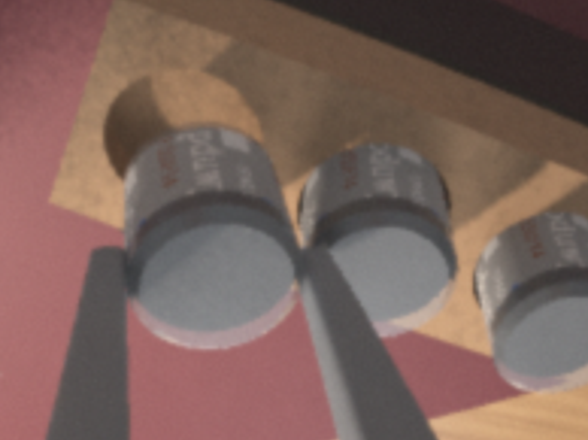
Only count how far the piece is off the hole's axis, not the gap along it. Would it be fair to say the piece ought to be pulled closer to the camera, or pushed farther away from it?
pulled
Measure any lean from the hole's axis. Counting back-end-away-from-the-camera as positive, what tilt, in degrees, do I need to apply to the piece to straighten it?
4 degrees
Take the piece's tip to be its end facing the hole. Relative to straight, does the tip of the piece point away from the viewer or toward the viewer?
away
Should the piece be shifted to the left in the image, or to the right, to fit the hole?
It should be shifted to the left.
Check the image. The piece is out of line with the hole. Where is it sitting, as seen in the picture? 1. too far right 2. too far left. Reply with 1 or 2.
1
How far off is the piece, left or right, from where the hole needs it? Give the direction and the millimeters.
5.0 mm right
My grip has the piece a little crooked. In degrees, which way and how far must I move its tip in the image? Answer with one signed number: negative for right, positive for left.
-11°
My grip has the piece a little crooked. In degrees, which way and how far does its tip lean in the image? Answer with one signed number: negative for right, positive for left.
11°
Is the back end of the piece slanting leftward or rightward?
It slants rightward.
